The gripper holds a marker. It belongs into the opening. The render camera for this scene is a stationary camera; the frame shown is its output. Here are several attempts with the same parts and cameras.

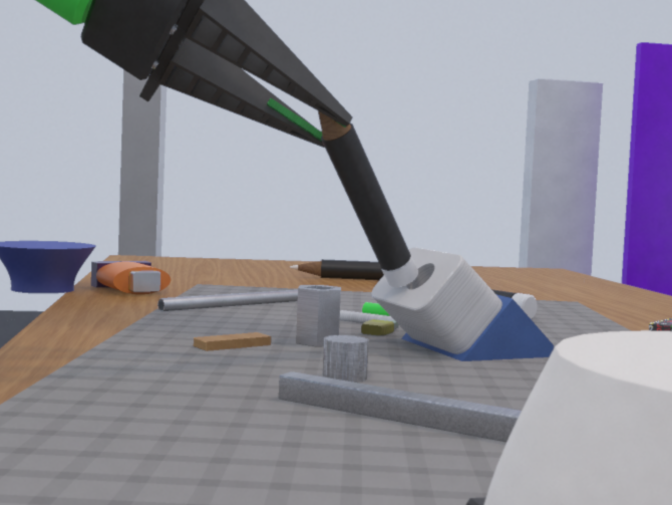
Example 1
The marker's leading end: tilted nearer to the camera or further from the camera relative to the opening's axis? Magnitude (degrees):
7° further

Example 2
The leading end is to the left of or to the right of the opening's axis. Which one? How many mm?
7 mm left

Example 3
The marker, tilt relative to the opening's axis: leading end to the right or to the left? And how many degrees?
16° left
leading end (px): (403, 278)

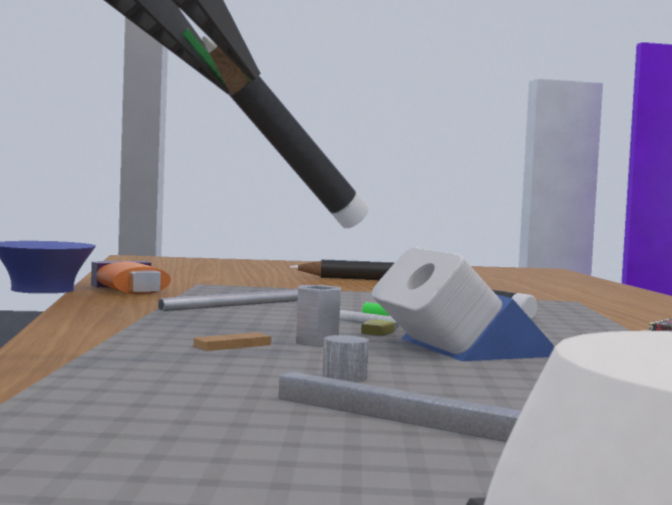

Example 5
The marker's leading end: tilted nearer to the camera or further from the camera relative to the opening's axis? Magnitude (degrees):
3° further

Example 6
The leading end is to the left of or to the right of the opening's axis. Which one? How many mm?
4 mm left

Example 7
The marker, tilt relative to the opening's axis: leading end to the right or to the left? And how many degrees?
2° left
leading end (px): (356, 217)

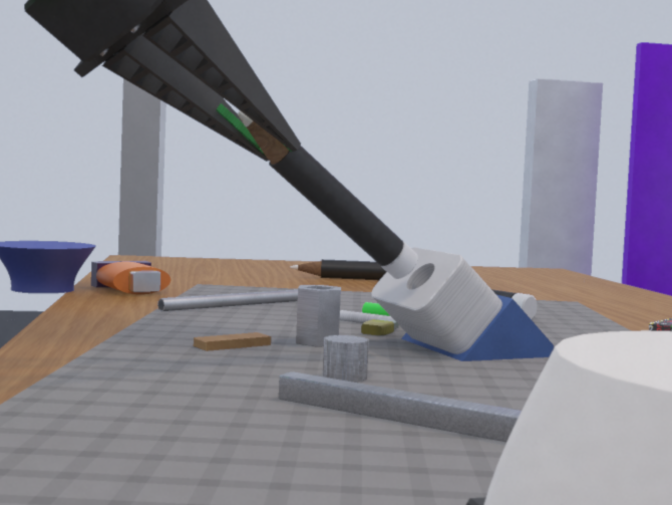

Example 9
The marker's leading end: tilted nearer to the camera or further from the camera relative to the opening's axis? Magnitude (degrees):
4° further

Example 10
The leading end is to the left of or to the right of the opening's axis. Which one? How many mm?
2 mm left

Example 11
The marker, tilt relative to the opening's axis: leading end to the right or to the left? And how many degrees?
4° right
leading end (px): (406, 266)

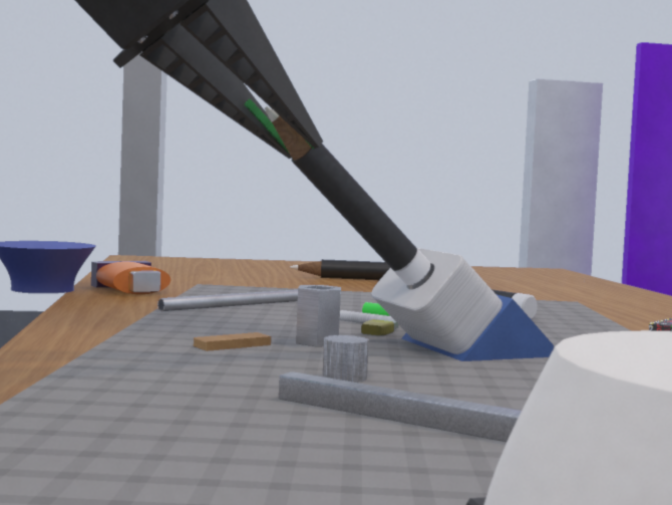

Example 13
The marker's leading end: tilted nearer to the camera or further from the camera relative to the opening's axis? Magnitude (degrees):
0°

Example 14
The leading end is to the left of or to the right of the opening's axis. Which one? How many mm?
0 mm

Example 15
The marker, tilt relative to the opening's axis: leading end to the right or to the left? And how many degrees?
0°
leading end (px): (418, 273)

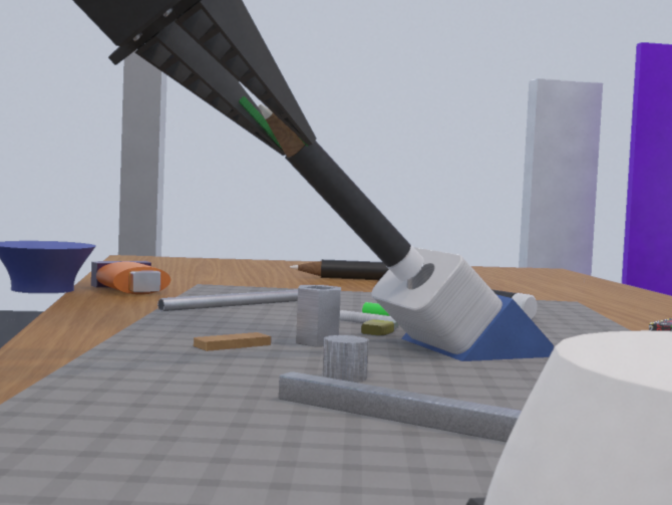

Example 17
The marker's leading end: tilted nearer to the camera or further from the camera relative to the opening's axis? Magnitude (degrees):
0°

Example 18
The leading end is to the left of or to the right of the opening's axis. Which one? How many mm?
1 mm left

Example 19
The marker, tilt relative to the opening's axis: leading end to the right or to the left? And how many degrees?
0°
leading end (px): (412, 270)

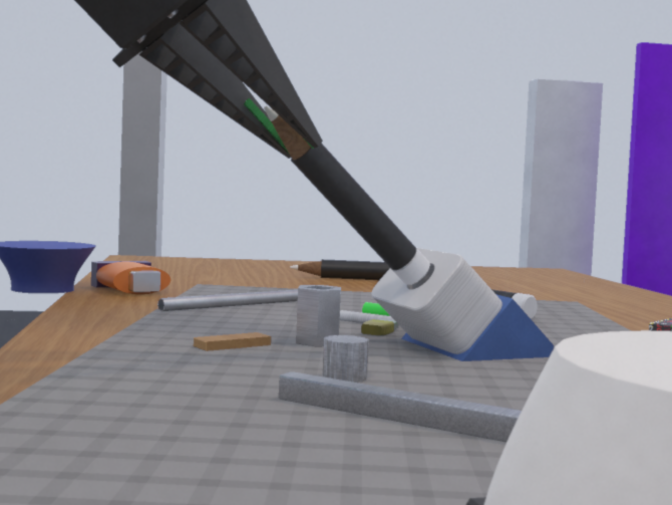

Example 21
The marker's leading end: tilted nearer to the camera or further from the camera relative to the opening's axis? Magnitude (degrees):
0°

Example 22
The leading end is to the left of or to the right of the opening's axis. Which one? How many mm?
0 mm

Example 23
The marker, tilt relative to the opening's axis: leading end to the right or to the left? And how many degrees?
0°
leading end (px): (417, 273)

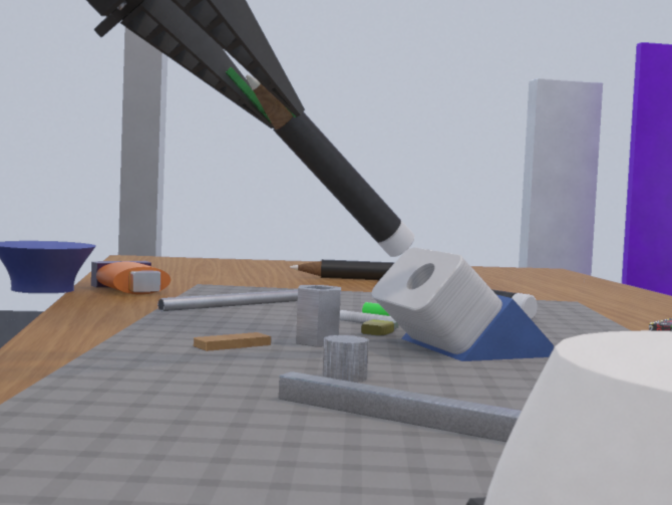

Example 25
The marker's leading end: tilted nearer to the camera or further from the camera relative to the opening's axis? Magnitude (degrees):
0°

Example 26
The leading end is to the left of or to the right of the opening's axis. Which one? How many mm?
4 mm right

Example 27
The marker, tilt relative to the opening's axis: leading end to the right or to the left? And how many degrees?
0°
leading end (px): (402, 246)

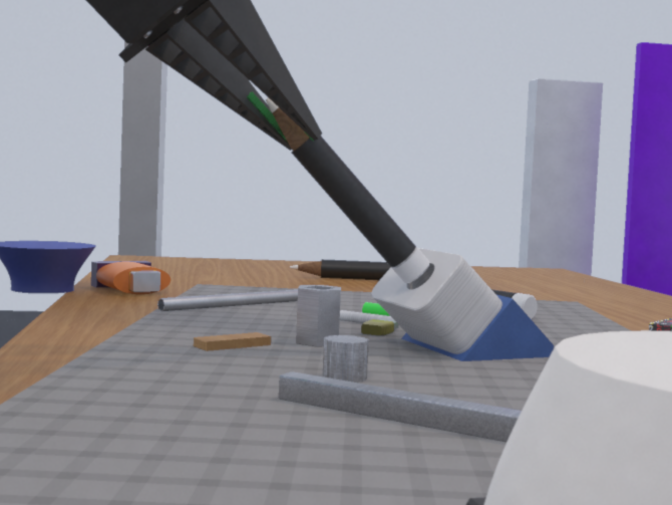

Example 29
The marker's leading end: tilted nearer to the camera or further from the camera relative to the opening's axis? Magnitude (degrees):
10° nearer

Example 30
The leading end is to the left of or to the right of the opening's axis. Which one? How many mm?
0 mm
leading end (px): (417, 273)
